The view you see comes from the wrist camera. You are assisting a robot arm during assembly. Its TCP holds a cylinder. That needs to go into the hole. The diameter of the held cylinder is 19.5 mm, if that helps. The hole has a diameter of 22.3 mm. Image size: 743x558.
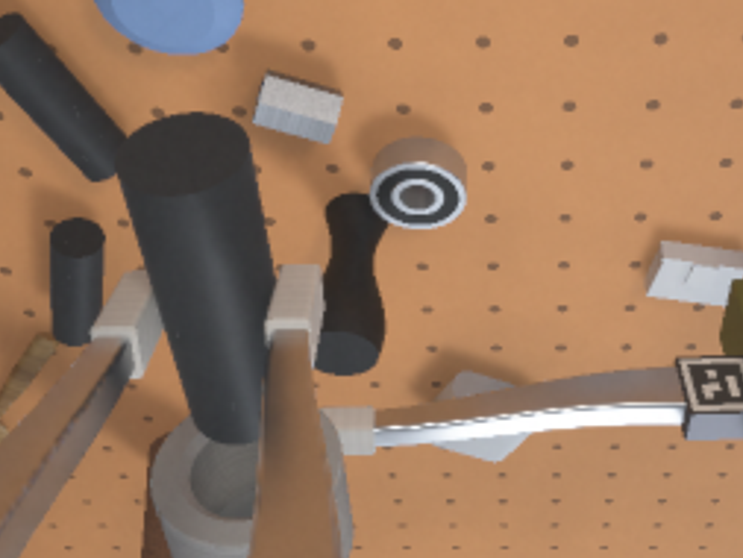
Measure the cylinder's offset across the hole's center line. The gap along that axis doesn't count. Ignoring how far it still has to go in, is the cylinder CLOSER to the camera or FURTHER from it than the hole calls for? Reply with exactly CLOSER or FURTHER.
FURTHER
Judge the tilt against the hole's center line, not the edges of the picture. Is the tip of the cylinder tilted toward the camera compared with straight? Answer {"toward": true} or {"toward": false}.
{"toward": false}
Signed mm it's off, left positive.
-2.1 mm
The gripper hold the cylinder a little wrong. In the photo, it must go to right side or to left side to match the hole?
Left side
